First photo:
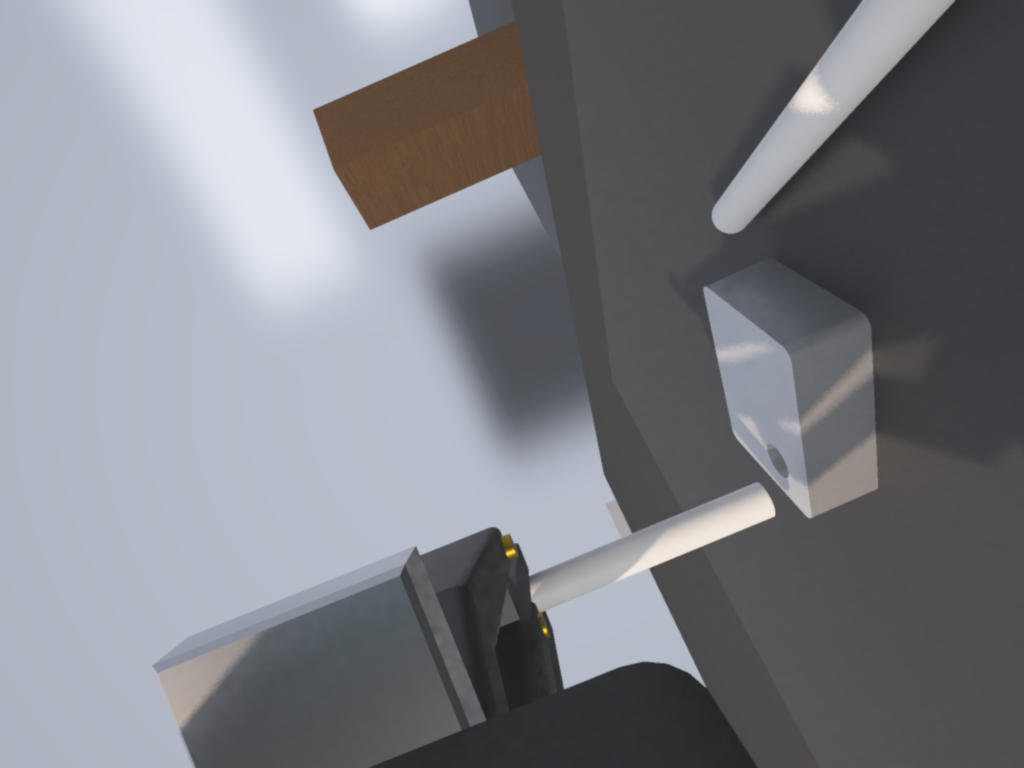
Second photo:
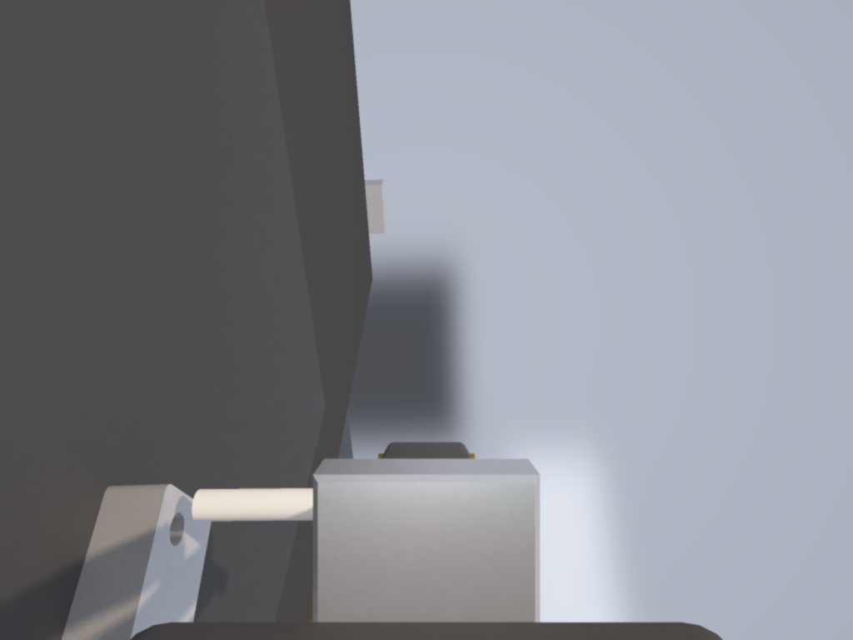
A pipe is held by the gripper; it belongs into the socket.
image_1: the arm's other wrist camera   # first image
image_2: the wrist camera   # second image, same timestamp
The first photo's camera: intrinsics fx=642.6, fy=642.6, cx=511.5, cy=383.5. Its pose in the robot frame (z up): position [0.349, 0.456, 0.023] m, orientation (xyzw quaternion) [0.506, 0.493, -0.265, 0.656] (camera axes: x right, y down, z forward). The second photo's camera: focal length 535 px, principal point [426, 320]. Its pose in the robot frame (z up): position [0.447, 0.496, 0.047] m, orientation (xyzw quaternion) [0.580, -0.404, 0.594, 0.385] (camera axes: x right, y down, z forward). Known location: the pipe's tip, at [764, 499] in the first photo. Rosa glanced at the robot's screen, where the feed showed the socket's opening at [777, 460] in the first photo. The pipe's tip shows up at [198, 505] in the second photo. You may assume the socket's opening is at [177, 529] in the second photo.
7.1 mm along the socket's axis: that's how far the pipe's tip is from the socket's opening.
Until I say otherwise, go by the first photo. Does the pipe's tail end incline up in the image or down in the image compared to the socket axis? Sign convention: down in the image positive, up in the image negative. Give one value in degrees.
-1
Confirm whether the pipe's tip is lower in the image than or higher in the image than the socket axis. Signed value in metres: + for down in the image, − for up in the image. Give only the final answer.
0.0073
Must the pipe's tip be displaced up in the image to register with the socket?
yes
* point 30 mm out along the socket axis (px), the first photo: [668, 508]
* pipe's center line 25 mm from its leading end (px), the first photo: [672, 537]
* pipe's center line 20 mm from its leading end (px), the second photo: [264, 504]
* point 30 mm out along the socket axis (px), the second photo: [276, 525]
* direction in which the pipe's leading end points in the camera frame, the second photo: [-1.00, 0.01, 0.00]
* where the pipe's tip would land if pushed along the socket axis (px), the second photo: [174, 505]
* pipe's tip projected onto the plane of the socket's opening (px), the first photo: [790, 487]
